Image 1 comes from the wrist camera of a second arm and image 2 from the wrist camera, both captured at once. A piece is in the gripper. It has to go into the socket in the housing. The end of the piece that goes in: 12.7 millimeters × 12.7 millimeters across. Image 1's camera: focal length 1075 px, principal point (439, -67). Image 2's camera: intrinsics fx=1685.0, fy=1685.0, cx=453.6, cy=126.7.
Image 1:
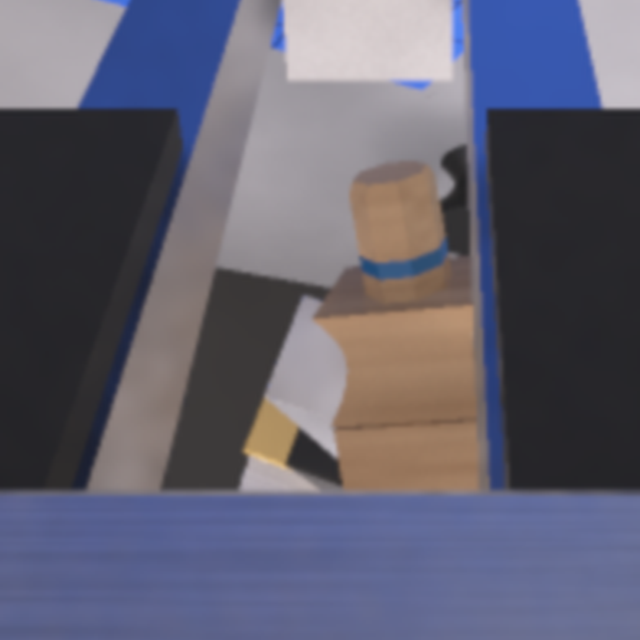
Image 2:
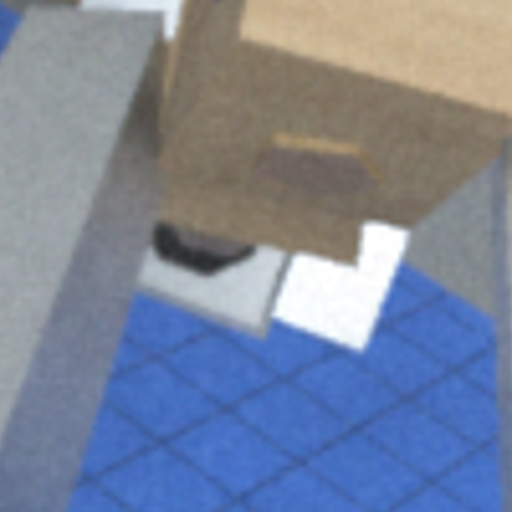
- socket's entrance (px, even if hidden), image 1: (374, 42)
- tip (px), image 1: (390, 172)
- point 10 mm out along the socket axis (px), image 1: (375, 101)
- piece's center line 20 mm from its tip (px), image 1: (411, 296)
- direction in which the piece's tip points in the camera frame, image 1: [-0.16, -0.98, -0.06]
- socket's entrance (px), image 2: (205, 210)
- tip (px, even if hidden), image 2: (214, 203)
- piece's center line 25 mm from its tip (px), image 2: (273, 130)
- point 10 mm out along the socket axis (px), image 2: (202, 205)
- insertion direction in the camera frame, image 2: [-0.11, 0.11, 0.99]
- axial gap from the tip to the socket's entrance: 23 mm
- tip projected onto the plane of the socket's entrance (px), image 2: (220, 215)
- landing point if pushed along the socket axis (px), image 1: (387, 42)

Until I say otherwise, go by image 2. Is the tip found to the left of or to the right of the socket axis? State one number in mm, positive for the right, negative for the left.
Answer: +2

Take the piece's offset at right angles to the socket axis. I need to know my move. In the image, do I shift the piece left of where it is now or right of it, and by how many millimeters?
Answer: Left of it, 2 mm

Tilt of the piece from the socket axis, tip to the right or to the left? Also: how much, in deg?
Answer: left, 15 degrees

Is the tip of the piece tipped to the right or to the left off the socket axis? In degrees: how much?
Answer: left, 15 degrees

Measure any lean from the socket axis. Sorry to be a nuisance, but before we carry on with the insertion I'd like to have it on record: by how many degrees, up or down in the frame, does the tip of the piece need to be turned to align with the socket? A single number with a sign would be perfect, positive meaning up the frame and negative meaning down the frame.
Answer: +13°

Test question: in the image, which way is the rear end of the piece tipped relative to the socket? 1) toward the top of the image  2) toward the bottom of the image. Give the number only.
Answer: 1
